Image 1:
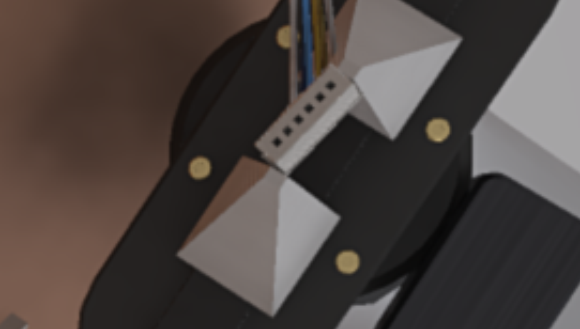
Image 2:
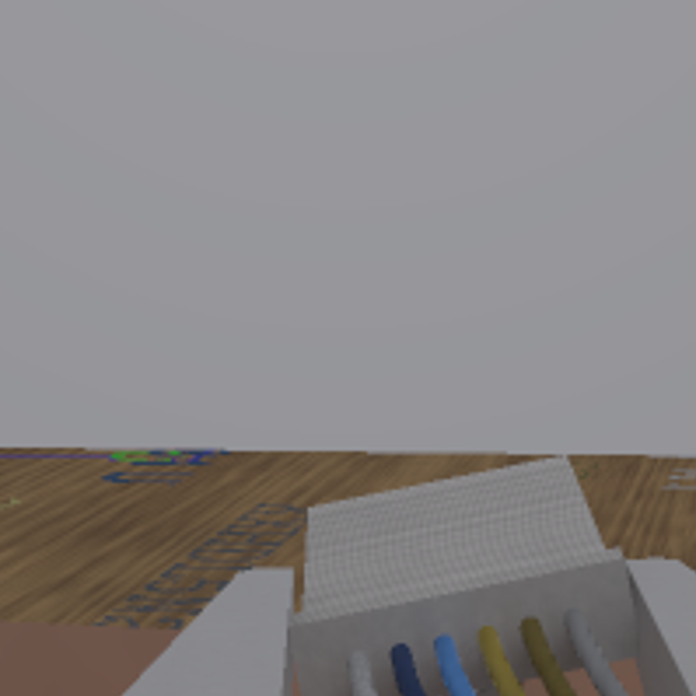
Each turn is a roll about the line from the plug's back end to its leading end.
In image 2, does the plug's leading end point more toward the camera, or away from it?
Away

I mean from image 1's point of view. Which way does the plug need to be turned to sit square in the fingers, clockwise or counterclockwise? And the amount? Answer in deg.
Counterclockwise, 10°
